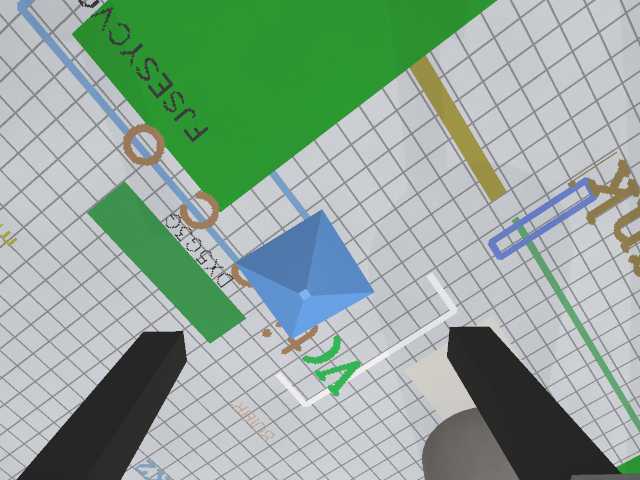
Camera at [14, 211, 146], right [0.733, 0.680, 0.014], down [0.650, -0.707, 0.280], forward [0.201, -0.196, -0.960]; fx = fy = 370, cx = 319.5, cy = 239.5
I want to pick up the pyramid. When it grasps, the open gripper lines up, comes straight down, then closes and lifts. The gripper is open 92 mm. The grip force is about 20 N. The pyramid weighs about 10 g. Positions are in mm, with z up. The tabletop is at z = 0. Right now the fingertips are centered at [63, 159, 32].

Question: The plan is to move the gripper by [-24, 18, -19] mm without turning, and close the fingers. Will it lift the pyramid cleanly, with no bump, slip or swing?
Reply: No
